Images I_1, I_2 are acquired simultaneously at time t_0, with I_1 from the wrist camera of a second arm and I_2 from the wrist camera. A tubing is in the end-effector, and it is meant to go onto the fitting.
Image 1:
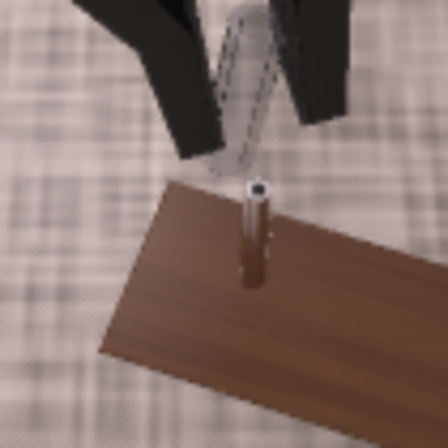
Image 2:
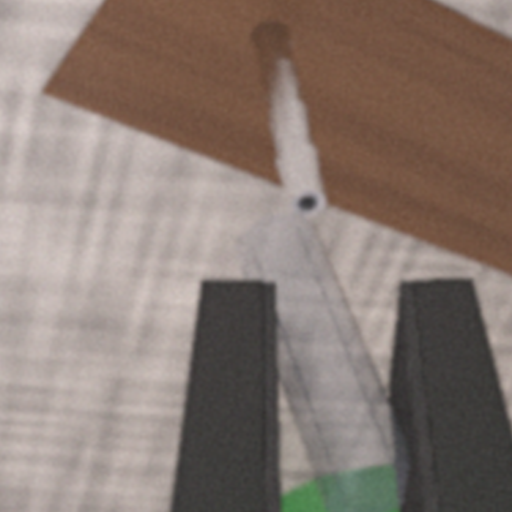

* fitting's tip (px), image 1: [258, 189]
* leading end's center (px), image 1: [226, 154]
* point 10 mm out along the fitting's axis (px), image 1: [260, 154]
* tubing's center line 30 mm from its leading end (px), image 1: [258, 28]
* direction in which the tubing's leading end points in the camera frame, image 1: [-0.09, 0.57, 0.82]
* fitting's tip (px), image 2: [307, 203]
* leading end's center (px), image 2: [276, 241]
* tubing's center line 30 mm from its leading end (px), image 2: [371, 488]
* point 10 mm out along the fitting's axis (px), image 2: [323, 274]
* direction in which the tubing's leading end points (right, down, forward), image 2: [-0.25, -0.64, 0.73]
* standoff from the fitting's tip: 8 mm
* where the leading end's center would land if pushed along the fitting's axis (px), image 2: [265, 188]
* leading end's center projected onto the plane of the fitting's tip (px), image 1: [225, 180]

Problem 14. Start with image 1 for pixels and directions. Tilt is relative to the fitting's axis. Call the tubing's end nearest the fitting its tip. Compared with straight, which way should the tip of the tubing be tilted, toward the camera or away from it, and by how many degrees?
Away from the camera, 3°

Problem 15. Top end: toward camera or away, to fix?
toward

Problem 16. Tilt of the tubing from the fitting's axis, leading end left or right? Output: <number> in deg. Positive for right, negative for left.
-7

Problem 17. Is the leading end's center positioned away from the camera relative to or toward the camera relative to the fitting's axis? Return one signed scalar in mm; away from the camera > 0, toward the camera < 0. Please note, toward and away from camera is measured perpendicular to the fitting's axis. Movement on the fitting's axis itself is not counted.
1

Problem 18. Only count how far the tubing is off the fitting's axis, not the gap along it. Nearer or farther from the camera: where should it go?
nearer

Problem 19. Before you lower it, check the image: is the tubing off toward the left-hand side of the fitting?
Yes

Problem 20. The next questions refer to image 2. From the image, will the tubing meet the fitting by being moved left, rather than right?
No

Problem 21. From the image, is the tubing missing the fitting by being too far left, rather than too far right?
Yes
